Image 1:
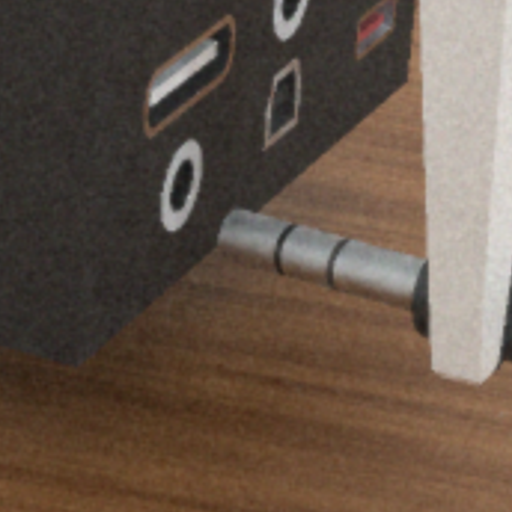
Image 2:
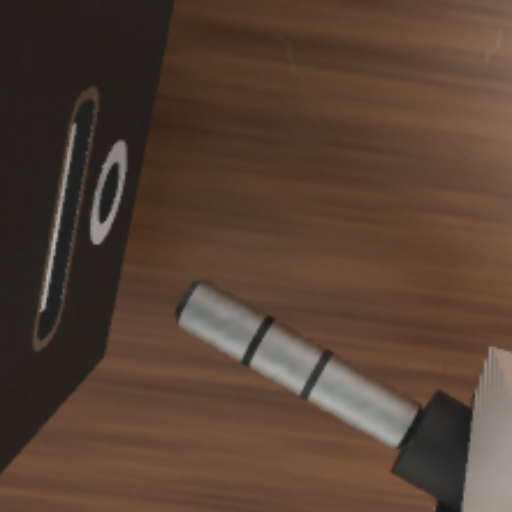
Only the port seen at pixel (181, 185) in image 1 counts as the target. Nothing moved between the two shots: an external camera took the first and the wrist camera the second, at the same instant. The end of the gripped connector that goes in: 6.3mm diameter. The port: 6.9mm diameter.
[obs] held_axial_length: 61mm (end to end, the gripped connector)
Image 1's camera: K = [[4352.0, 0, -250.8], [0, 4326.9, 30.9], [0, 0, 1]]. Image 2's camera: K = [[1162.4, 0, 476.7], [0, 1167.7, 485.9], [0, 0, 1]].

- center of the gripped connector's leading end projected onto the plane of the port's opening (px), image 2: (94, 270)
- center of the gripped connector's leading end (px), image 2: (184, 298)
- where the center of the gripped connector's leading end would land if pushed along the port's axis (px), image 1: (150, 212)
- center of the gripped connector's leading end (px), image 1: (227, 232)
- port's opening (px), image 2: (108, 192)
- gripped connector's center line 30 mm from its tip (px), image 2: (414, 430)
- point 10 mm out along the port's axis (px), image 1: (256, 204)
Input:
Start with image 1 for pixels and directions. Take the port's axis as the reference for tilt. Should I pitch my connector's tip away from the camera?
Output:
No.
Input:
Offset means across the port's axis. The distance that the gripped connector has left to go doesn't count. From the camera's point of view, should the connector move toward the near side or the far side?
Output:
Toward the far side.
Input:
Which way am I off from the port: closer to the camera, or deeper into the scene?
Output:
Closer to the camera.
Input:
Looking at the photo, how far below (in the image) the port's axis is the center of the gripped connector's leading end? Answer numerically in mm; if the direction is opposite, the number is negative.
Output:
4.1
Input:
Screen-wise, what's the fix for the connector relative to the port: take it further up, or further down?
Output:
Take it further up on the screen.
